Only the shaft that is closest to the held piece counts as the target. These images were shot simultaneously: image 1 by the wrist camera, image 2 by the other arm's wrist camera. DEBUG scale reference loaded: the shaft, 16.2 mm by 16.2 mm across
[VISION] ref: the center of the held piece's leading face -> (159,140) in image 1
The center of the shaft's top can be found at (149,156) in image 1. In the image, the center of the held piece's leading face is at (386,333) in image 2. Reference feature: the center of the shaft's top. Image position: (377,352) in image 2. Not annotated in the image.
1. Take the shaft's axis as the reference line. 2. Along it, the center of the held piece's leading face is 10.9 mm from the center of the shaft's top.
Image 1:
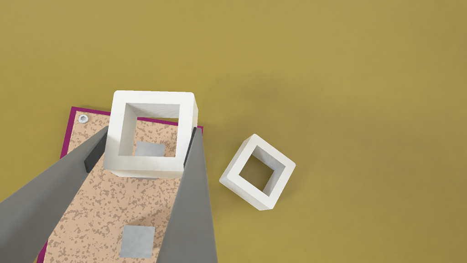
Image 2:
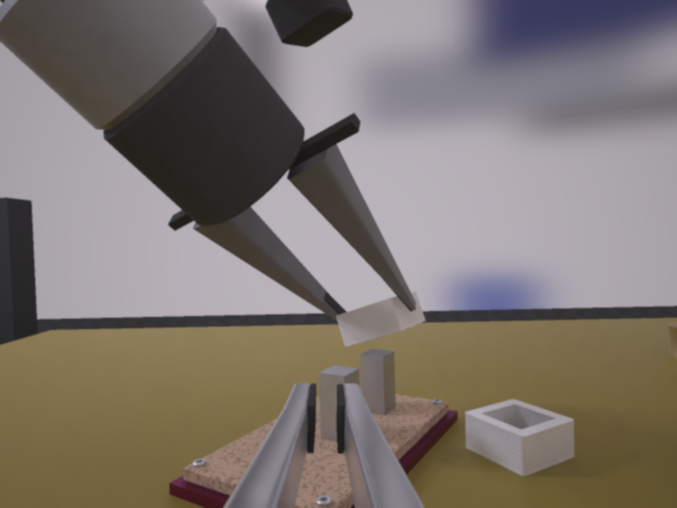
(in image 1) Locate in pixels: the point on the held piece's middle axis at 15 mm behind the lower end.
(152,132)
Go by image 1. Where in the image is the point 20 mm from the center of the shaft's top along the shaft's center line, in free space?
(152,148)
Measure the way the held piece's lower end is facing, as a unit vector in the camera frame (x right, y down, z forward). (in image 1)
[0.00, 0.31, 0.95]
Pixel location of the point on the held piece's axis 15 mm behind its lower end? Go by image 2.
(379,311)
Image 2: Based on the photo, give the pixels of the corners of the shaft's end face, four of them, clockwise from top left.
(359,353), (371,348), (394,350), (383,356)
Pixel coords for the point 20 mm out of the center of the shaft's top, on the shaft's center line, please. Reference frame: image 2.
(376,321)
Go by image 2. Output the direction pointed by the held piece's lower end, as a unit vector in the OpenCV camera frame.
[0.30, 0.94, -0.14]
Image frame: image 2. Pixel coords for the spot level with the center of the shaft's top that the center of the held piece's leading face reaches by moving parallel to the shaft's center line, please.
(386,350)
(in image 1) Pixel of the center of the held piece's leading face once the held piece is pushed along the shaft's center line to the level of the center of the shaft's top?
(157,145)
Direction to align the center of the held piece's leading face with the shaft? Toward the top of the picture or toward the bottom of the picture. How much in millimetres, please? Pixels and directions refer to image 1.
6.6 mm down
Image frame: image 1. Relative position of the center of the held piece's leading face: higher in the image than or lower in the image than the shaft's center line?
Higher
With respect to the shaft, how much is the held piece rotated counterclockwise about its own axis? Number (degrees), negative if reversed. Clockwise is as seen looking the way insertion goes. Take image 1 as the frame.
1
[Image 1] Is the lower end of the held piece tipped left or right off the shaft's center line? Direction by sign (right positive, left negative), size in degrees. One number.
19
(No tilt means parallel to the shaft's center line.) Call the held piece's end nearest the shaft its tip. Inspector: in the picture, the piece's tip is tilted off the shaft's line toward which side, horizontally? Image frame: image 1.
Right
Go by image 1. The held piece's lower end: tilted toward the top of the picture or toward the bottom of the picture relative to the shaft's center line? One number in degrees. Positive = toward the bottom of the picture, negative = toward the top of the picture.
1
